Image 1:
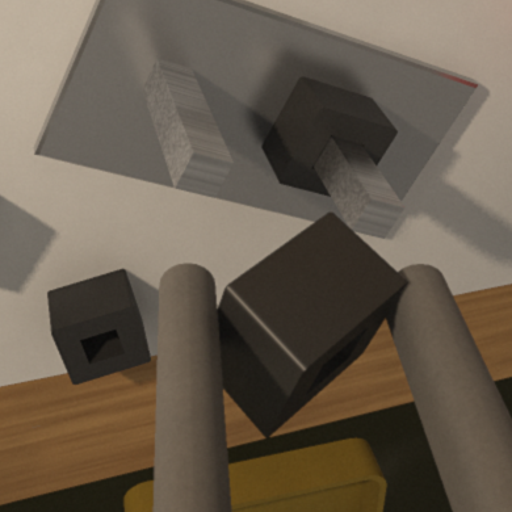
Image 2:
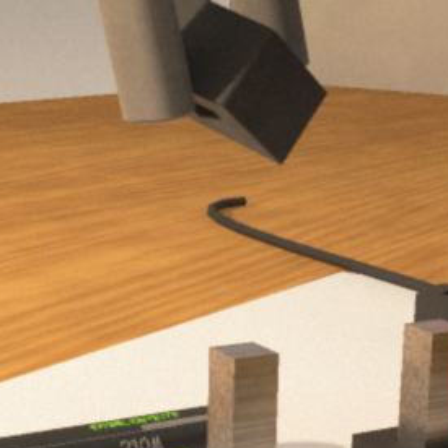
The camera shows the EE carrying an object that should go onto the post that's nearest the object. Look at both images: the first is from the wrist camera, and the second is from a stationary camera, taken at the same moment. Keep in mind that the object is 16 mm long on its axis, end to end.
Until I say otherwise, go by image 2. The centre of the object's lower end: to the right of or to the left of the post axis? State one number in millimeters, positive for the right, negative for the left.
-7
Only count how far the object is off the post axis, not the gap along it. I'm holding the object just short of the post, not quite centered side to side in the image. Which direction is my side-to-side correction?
Rightward.
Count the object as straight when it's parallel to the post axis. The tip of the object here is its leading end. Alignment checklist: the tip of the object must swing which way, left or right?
right
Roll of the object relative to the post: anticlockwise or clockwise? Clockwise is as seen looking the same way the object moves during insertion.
anticlockwise
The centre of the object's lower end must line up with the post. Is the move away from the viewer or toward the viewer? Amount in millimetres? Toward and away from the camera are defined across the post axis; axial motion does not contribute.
toward, 5 mm
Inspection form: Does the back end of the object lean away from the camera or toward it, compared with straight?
The back end leans 15.5° away from the camera.
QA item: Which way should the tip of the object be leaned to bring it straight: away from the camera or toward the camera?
The tip should be leaned 15.5° away from the camera.
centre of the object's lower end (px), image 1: x=264, y=286
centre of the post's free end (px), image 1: x=204, y=175
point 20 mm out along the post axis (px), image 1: x=228, y=239
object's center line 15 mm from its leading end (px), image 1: x=333, y=358
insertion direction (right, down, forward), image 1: [-0.20, -0.50, 0.84]
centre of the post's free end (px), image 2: x=244, y=350
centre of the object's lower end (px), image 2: x=207, y=114
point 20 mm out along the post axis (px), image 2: x=246, y=242
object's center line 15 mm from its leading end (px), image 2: x=252, y=43
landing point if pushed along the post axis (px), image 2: x=203, y=342
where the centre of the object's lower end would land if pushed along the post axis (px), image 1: x=203, y=139
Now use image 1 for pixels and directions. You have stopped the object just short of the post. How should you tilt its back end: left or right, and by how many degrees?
Left, 21.9°
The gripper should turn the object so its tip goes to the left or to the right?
So the tip goes to the right.
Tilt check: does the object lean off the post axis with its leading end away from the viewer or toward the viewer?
toward
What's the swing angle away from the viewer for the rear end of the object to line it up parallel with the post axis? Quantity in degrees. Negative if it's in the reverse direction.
-27.1
